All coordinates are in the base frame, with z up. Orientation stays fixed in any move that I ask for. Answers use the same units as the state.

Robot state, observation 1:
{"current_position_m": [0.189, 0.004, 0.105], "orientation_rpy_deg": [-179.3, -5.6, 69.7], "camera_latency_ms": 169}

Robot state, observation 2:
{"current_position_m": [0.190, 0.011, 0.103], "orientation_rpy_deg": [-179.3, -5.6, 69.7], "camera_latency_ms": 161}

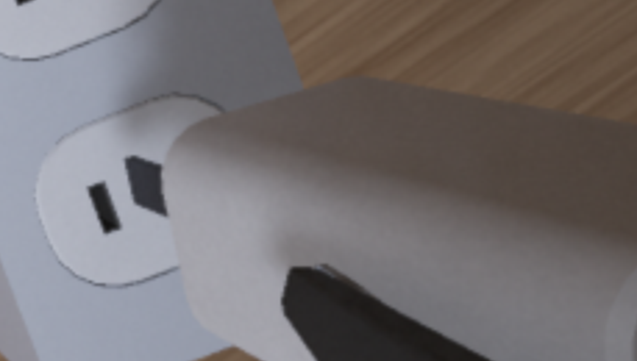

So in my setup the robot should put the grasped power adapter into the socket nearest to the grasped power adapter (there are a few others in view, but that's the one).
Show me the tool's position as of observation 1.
[0.189, 0.004, 0.105]
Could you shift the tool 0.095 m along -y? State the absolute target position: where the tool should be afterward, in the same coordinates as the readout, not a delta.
[0.190, -0.084, 0.103]
